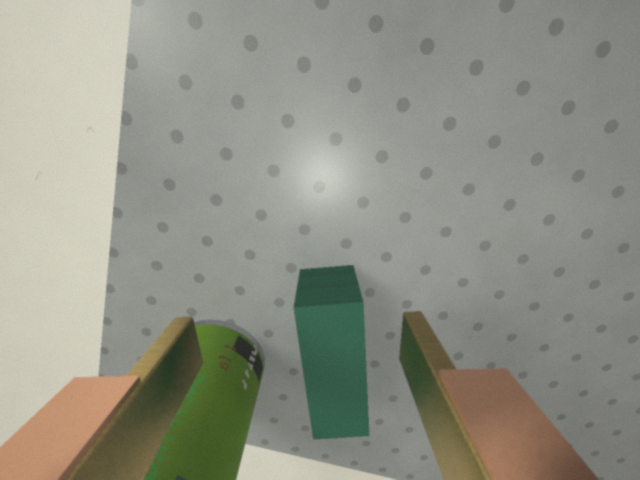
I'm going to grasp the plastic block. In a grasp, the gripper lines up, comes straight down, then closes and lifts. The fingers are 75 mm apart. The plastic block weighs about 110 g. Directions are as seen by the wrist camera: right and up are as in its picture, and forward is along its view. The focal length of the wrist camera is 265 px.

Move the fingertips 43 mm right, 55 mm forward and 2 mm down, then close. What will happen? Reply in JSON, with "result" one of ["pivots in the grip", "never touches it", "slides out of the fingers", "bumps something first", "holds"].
{"result": "bumps something first"}
